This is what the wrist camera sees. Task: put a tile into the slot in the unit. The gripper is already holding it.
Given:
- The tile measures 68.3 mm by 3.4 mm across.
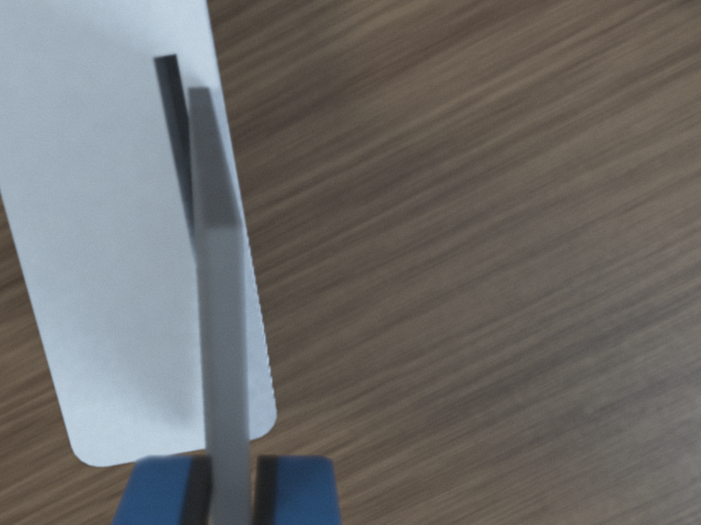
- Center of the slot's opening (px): (203, 250)
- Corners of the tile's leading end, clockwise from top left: (187, 87), (209, 86), (224, 456), (205, 458)
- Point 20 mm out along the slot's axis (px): (205, 302)
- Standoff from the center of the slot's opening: 2.4 mm
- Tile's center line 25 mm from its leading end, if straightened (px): (210, 356)
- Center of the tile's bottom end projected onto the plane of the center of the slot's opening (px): (207, 278)
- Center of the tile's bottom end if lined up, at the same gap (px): (203, 256)
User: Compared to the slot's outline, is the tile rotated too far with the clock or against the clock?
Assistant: with
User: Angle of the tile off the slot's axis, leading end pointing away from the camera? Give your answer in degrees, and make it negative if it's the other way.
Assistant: 4
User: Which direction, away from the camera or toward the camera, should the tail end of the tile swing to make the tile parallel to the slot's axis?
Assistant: Away
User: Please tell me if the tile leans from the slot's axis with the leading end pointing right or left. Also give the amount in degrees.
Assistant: 1° left
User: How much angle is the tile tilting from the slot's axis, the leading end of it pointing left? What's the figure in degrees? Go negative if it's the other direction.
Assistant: 1
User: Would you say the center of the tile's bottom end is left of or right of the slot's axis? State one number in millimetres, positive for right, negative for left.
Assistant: 0.5
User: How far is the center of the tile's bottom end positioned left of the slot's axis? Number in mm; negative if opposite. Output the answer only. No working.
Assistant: -0.5
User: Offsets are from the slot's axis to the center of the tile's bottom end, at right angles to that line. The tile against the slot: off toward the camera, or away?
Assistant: away
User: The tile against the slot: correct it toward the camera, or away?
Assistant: toward the camera
